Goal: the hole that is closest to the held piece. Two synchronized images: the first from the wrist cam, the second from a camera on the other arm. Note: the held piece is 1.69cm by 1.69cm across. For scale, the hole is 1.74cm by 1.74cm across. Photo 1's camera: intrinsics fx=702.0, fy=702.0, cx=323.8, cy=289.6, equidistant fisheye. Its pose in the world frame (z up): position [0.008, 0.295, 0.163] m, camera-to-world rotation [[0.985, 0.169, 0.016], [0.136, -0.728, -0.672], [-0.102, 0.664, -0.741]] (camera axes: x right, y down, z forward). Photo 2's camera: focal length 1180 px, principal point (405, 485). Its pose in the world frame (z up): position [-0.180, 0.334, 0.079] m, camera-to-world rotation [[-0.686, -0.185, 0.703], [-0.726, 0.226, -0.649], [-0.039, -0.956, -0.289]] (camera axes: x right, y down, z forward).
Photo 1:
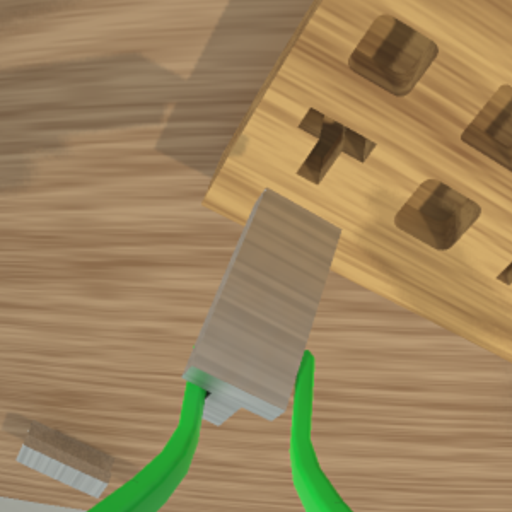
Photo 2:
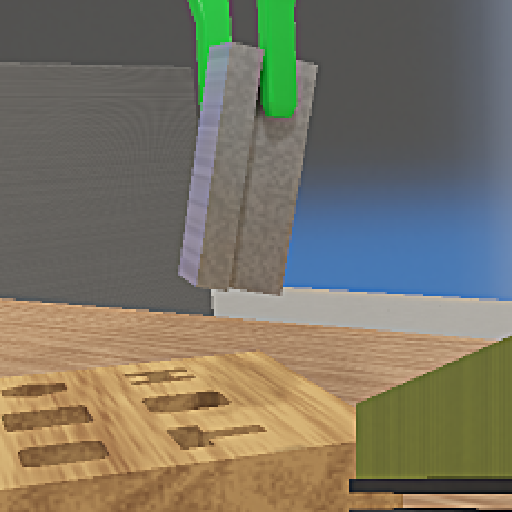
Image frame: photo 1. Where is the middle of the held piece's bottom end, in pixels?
(286, 230)
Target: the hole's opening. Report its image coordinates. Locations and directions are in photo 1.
(325, 153)
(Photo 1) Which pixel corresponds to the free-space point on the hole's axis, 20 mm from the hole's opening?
(315, 202)
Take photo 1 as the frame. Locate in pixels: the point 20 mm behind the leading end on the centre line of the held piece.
(256, 308)
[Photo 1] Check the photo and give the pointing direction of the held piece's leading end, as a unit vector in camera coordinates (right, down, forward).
[0.24, -0.77, 0.59]
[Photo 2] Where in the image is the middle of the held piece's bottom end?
(232, 287)
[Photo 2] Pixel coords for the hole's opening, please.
(218, 433)
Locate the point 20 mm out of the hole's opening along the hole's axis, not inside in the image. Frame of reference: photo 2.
(209, 329)
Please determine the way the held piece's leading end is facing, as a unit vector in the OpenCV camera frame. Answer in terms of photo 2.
[-0.18, 0.95, 0.24]
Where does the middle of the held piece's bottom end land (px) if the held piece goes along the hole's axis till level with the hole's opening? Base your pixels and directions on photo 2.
(244, 434)
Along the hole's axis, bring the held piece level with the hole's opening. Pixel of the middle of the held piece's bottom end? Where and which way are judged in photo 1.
(303, 159)
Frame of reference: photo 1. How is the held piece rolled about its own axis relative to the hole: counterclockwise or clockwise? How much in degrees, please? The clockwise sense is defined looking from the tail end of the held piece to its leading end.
1° clockwise
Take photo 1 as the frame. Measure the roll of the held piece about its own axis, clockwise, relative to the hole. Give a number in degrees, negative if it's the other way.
1
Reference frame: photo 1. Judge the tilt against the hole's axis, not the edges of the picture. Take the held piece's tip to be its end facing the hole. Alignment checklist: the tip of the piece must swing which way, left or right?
left
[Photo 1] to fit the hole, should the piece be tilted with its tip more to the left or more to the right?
left
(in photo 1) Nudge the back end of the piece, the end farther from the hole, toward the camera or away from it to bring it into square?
Toward the camera
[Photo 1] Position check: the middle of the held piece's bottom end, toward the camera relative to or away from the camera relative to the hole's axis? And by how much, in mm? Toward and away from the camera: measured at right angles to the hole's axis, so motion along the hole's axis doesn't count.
3 mm away
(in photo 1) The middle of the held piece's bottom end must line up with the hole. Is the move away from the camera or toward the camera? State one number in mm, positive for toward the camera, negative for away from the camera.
3
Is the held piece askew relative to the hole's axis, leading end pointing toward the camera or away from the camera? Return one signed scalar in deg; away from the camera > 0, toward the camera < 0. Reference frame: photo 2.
-1
